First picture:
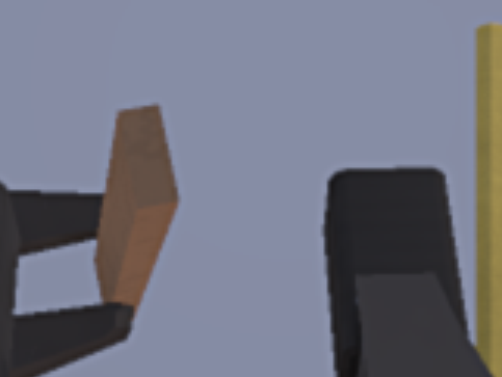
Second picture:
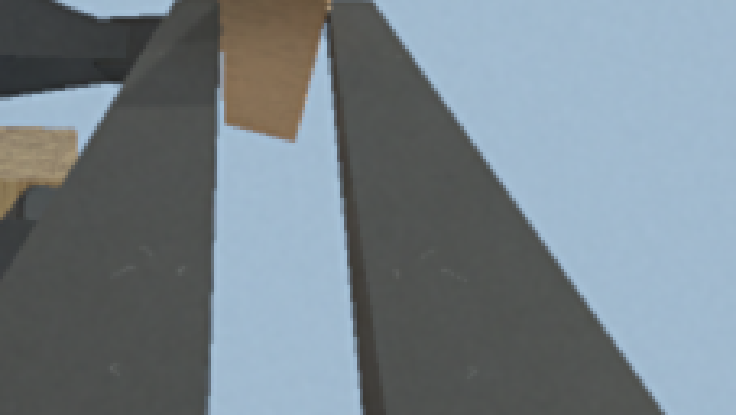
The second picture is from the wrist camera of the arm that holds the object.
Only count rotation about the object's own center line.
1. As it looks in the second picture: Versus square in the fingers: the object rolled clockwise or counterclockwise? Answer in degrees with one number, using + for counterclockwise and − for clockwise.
-14
